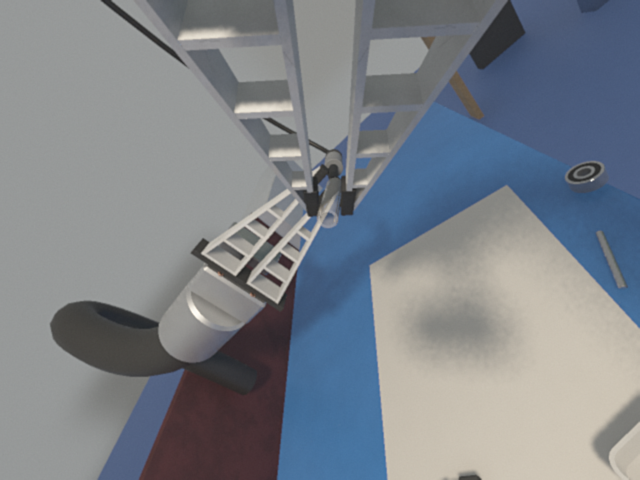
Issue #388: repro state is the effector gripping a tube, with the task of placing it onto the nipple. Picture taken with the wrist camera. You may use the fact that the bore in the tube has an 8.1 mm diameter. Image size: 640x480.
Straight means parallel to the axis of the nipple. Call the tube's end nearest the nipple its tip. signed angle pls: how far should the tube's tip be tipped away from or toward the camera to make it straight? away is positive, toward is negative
+6°

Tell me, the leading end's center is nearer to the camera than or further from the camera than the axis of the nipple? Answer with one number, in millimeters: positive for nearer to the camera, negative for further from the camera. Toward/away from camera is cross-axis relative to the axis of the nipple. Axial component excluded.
1.0

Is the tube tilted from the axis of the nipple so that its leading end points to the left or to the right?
Right

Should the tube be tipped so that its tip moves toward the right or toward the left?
Its tip should move toward the left.

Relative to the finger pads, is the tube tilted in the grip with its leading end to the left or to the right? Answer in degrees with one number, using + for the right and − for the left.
7

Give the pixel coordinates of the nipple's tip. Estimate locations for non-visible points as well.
(333, 179)

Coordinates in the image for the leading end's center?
(335, 185)

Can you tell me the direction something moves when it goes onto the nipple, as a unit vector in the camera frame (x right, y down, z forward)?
[0.05, -0.47, 0.88]

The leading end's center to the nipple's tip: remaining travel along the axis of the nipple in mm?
16.7 mm

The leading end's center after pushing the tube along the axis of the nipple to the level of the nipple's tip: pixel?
(335, 178)

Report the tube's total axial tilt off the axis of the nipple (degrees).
8
